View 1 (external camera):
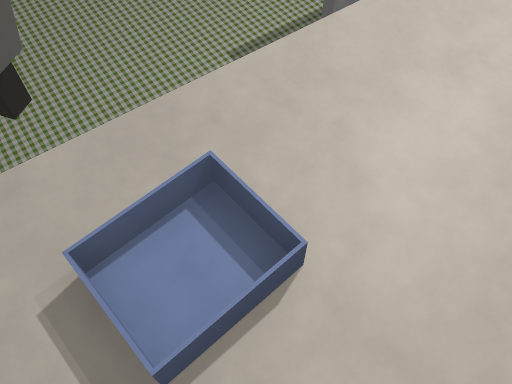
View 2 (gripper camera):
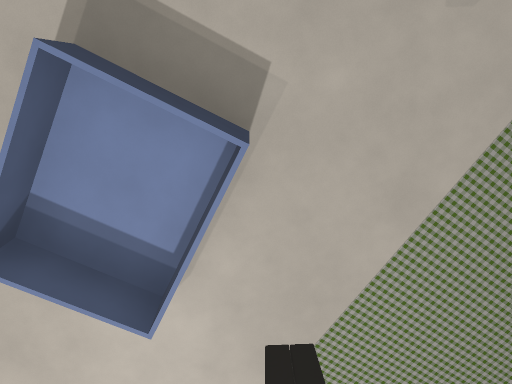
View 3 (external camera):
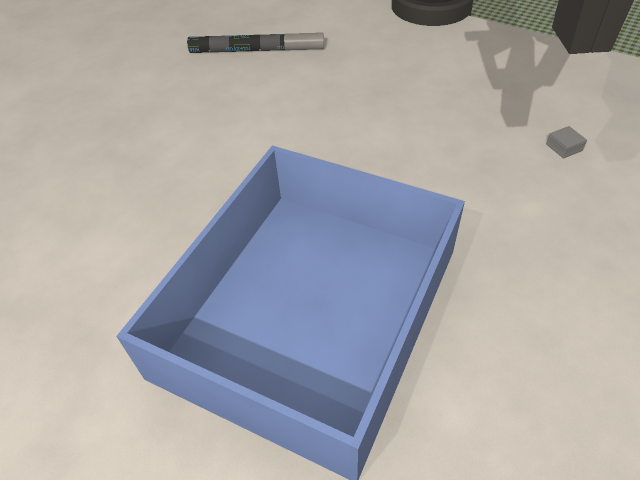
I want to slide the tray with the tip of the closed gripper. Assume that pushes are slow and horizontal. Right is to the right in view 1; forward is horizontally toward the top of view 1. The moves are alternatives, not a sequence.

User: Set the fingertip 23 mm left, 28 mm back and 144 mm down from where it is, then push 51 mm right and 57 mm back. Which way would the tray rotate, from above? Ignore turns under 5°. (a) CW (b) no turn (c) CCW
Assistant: c

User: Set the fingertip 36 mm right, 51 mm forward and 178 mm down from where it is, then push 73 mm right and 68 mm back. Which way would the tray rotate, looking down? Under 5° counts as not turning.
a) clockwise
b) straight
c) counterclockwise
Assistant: a

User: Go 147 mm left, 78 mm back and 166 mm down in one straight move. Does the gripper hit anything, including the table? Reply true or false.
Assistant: false

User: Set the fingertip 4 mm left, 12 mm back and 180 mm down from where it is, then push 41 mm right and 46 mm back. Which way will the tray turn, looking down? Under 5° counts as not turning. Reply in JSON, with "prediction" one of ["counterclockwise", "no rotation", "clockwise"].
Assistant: {"prediction": "counterclockwise"}

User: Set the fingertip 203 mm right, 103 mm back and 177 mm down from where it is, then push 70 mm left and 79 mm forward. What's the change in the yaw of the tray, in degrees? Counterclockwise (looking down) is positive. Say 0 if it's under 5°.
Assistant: 29

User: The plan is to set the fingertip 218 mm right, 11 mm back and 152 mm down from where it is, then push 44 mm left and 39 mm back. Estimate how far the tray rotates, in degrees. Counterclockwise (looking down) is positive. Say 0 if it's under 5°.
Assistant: -14
